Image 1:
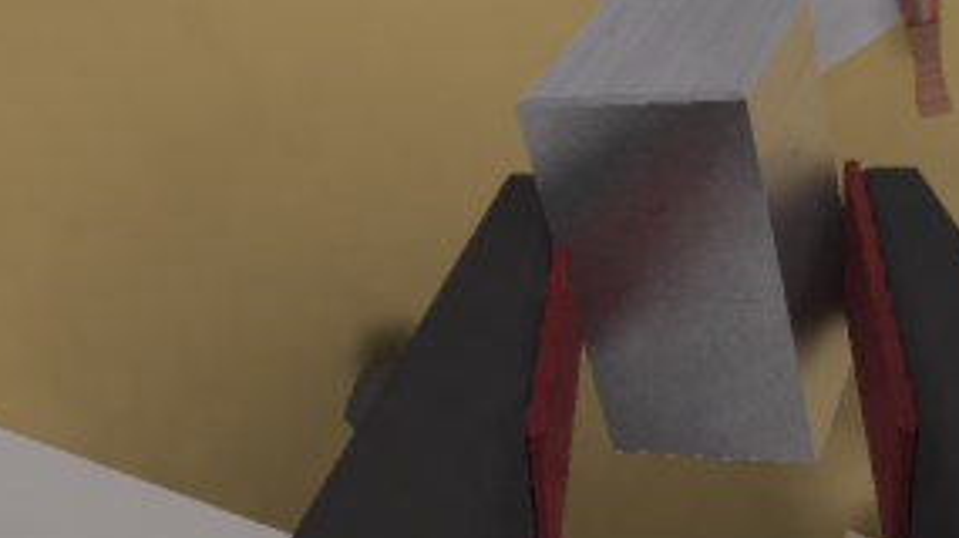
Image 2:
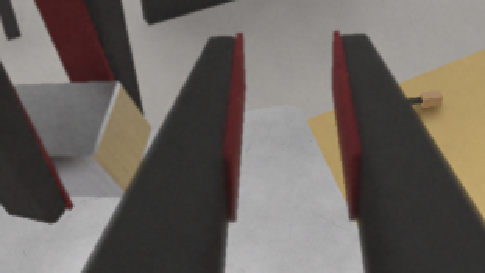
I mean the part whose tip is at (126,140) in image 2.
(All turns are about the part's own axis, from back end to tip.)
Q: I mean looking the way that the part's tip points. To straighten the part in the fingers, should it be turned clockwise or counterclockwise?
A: Counterclockwise
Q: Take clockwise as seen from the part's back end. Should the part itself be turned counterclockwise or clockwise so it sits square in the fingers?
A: Counterclockwise
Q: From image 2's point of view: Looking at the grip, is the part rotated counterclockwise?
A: Yes
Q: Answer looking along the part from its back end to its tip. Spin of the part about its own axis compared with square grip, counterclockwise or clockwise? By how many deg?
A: Clockwise, 18°
